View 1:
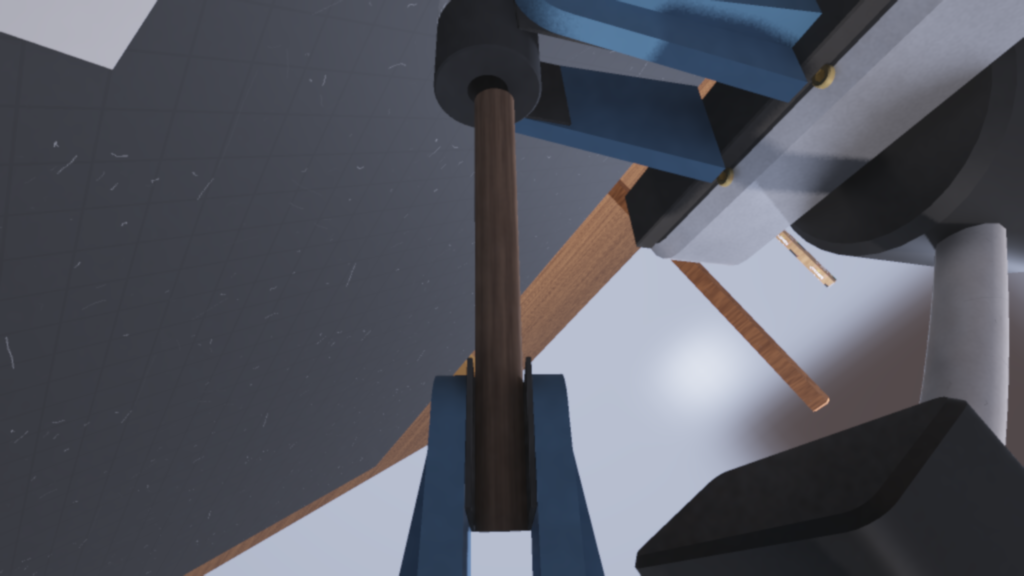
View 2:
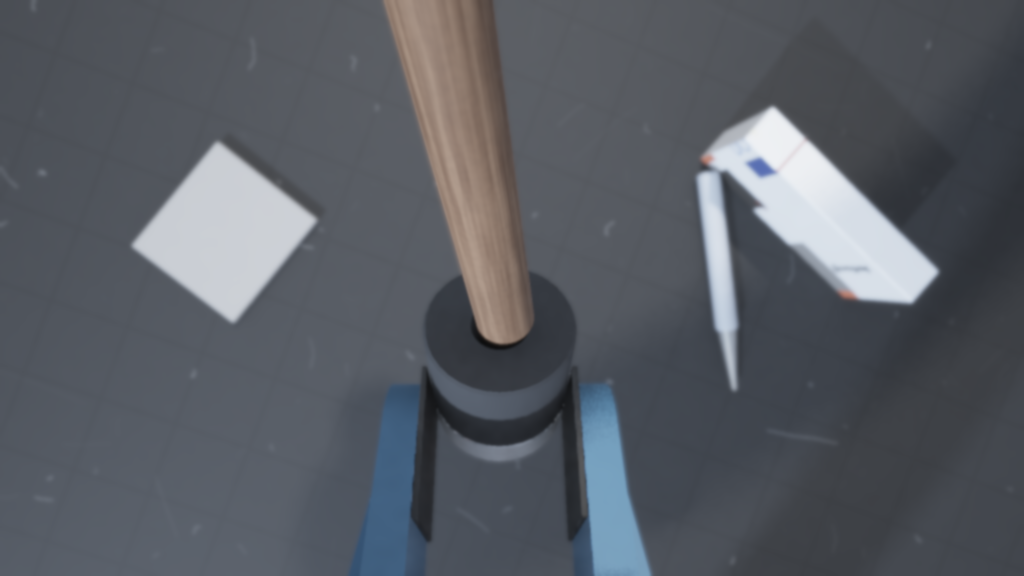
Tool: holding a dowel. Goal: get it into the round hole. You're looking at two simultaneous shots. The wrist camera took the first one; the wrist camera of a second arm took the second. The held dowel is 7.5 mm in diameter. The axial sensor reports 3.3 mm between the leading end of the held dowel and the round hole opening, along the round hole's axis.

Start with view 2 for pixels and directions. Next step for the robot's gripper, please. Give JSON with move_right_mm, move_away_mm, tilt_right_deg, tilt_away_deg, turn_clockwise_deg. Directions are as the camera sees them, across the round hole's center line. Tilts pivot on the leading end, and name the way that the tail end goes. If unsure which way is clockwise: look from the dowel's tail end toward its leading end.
{"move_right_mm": -0.7, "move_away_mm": 1.1, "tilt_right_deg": 6, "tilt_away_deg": 3, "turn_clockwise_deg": 0}
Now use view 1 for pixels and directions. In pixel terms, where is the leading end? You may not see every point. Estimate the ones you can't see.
(494, 102)
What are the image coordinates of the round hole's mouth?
(487, 91)
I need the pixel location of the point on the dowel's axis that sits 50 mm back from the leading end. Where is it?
(498, 355)
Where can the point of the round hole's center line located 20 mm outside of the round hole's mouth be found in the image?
(487, 170)
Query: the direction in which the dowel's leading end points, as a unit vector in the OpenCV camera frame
[-0.03, -0.92, 0.39]
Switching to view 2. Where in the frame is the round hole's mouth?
(499, 324)
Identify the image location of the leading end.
(505, 317)
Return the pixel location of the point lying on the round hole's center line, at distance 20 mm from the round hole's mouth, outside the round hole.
(500, 225)
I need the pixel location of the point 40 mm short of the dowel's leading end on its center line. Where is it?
(449, 47)
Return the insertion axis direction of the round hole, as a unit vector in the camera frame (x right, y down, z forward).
[-0.02, 0.59, 0.81]
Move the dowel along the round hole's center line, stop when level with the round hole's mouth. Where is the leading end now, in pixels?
(505, 331)
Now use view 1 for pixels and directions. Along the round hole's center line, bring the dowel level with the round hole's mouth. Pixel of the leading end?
(494, 90)
